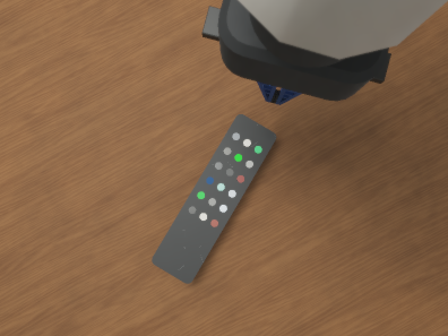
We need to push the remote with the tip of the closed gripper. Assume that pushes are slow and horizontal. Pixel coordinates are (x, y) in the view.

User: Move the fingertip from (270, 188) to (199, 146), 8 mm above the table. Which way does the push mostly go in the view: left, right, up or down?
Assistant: left

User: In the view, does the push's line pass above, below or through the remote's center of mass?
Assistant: Above it

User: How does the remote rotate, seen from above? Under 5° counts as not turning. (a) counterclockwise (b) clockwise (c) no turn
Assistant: a
